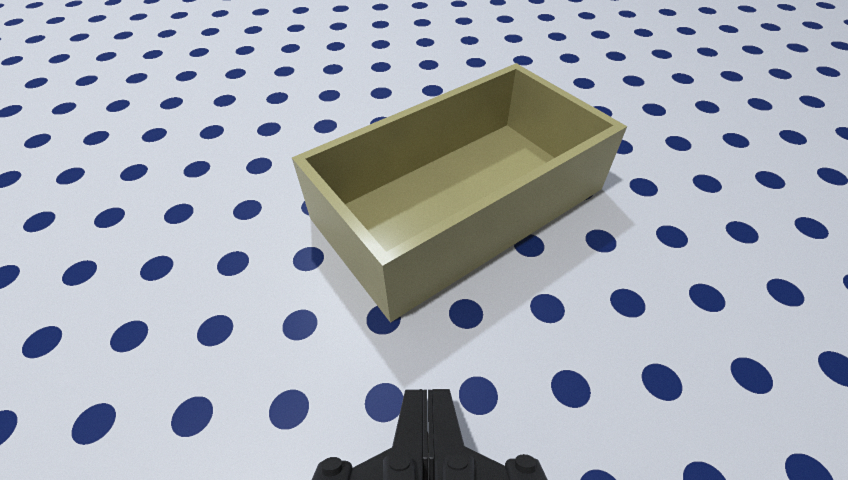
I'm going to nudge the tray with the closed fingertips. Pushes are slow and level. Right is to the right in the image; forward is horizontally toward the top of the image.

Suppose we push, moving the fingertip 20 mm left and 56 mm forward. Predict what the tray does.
It slides, and turns clockwise by about 15° (seen from above).

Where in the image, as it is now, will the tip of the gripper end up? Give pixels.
(377, 264)

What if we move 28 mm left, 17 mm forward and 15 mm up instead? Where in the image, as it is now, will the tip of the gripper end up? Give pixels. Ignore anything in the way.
(337, 336)
